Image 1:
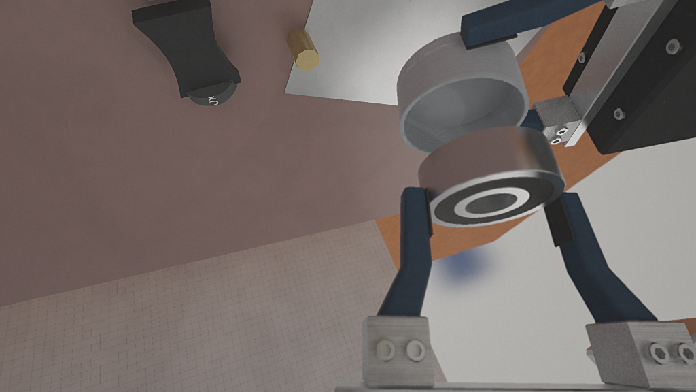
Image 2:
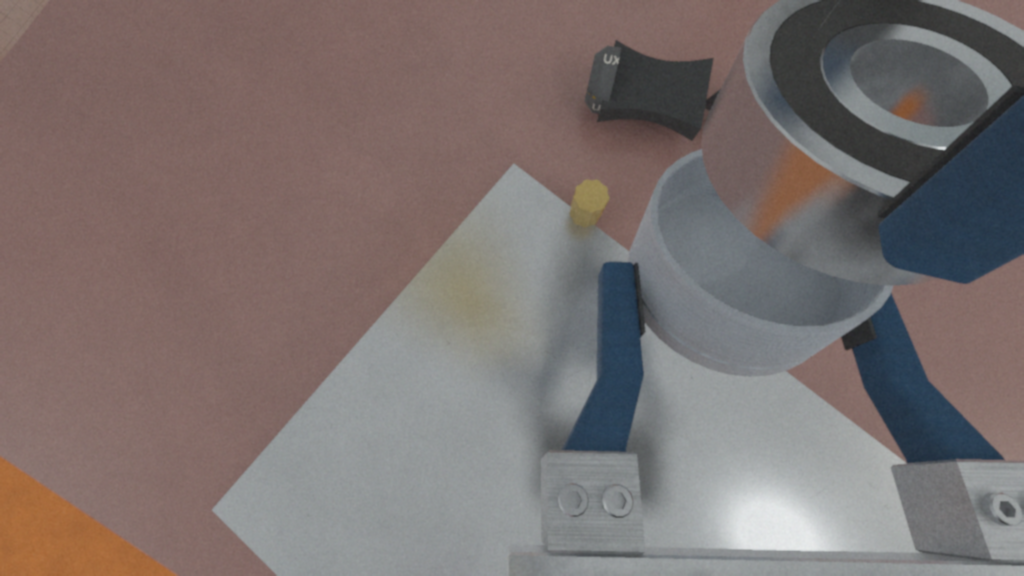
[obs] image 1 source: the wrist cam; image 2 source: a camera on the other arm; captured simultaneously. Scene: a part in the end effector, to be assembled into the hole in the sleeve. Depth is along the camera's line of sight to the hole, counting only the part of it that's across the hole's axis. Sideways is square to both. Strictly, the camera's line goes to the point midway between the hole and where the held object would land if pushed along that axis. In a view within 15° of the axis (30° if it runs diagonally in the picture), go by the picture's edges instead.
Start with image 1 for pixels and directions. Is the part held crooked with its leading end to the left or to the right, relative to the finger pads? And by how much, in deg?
Left, 3.8°
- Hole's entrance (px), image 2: (769, 226)
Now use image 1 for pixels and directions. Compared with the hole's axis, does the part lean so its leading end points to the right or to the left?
Left
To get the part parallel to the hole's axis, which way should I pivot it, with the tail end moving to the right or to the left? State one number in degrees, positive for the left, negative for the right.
3.5
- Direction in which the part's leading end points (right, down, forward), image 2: [-0.01, 0.46, 0.89]
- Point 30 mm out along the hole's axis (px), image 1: (472, 186)
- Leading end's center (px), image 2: (841, 163)
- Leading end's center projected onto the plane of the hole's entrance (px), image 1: (470, 120)
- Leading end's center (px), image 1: (479, 165)
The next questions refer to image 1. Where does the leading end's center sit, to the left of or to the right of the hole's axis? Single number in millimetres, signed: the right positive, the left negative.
4
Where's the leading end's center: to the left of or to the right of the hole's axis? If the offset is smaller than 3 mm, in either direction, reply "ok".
Right
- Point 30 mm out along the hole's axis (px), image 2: (864, 106)
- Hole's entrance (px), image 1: (460, 122)
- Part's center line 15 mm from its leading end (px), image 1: (489, 200)
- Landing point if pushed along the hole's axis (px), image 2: (776, 240)
